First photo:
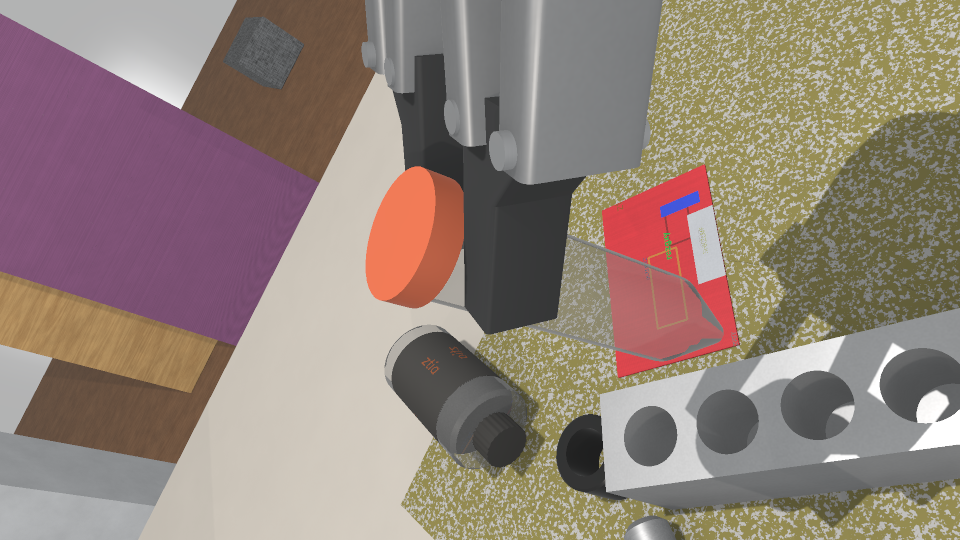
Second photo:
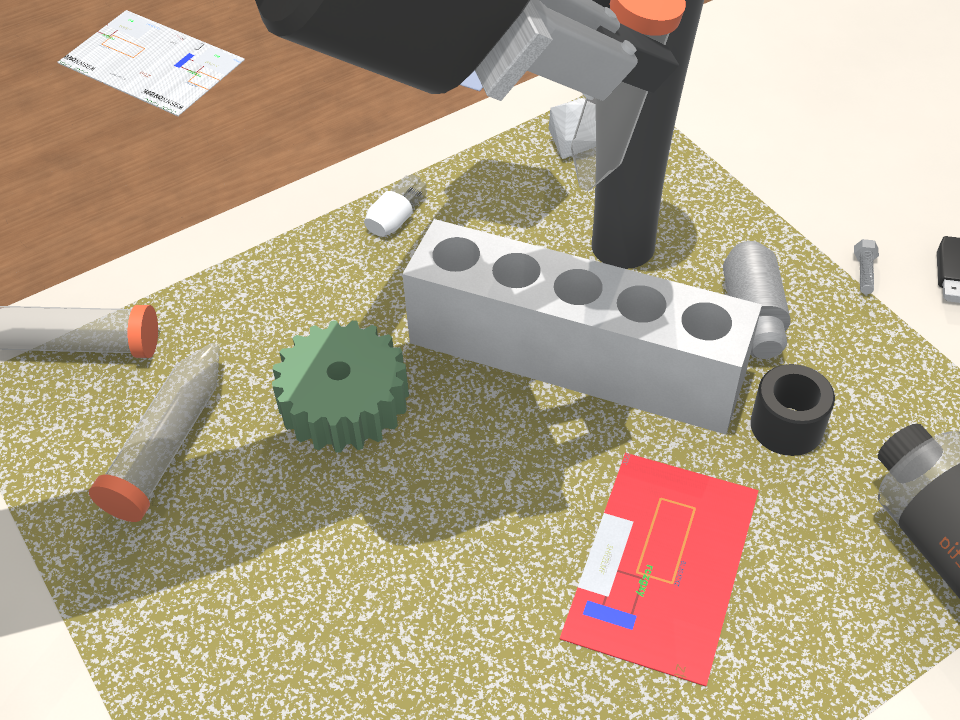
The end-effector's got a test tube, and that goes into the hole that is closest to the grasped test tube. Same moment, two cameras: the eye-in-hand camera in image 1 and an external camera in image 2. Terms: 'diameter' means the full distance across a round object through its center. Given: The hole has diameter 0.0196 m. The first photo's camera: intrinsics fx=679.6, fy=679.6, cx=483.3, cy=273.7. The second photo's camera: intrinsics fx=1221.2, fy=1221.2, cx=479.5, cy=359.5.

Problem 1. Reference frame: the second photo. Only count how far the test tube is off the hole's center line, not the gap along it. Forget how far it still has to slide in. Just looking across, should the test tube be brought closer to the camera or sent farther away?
farther away
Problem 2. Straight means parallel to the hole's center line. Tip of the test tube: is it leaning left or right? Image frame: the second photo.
Left.
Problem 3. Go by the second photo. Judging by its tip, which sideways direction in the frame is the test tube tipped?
Left
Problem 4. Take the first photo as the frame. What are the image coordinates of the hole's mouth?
(816, 404)
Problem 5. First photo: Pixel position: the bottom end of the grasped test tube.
(714, 333)
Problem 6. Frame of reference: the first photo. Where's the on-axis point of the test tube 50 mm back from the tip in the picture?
(548, 280)
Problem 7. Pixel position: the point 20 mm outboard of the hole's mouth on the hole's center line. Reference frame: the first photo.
(788, 386)
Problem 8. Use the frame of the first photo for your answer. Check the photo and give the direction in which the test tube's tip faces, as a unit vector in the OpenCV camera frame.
[0.81, 0.25, 0.54]
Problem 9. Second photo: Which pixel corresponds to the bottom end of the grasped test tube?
(585, 186)
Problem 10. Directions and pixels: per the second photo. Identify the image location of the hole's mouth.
(578, 286)
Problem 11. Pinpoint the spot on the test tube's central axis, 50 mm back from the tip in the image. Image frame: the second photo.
(622, 78)
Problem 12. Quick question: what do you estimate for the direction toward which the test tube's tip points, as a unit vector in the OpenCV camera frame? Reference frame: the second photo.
[-0.18, 0.60, 0.78]
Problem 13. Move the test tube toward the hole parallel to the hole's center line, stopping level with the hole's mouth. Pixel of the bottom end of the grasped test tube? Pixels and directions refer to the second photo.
(579, 293)
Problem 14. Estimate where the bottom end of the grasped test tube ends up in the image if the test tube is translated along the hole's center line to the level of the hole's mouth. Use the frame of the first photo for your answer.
(808, 394)
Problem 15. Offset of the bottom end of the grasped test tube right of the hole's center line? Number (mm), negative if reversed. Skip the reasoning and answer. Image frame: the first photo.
-1.4
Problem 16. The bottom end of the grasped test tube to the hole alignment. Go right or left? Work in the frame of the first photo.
right
